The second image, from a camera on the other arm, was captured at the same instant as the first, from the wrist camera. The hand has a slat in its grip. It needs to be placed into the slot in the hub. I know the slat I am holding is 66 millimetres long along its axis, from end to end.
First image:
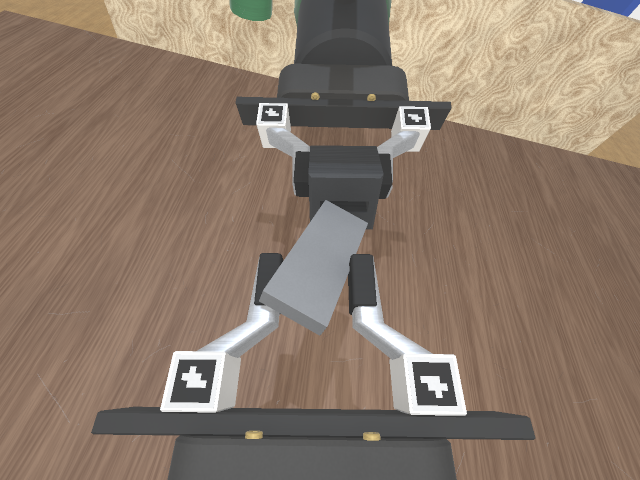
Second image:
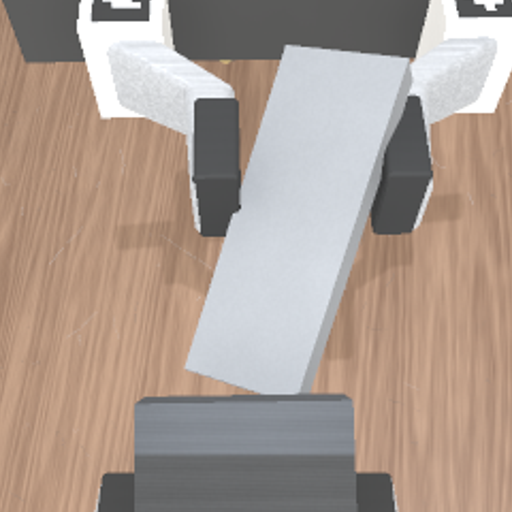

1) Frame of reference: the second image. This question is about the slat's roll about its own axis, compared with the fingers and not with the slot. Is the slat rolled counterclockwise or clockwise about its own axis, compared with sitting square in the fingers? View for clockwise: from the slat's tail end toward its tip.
Clockwise

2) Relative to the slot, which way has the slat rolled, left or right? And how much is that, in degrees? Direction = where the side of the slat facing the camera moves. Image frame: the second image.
20° left

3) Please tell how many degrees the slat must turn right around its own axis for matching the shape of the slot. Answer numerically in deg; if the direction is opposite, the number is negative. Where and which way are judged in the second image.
20

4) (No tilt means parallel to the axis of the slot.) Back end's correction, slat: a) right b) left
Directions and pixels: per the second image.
b

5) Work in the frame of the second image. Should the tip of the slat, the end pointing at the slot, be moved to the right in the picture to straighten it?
Yes

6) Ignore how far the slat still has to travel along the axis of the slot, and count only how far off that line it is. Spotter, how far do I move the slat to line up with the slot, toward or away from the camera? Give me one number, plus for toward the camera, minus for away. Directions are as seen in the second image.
+2.2 mm

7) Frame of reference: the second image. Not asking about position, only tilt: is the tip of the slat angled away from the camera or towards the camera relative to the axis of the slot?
Away
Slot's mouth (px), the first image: x=344, y=206
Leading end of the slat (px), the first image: x=344, y=216
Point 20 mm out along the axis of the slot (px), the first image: x=346, y=234
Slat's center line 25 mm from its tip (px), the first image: x=329, y=244
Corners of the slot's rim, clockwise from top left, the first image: x=319, y=200, x=369, y=201, x=367, y=212, x=319, y=212
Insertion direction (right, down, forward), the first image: [0.01, -0.73, 0.69]
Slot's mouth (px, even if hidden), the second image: x=244, y=410
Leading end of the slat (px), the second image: x=243, y=388
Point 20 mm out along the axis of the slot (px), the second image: x=242, y=310
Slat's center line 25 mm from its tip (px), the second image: x=282, y=267
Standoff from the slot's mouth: 0.47 cm
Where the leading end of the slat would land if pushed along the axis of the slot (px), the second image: x=244, y=411
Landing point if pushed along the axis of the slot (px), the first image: x=343, y=210

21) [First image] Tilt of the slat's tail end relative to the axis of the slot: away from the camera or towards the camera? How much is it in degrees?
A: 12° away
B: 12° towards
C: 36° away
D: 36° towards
B

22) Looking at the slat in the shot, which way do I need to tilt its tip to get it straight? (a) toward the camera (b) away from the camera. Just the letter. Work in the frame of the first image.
a

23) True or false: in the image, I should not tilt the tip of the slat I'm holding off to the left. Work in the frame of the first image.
False

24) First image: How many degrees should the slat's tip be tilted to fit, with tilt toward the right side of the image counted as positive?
-18°
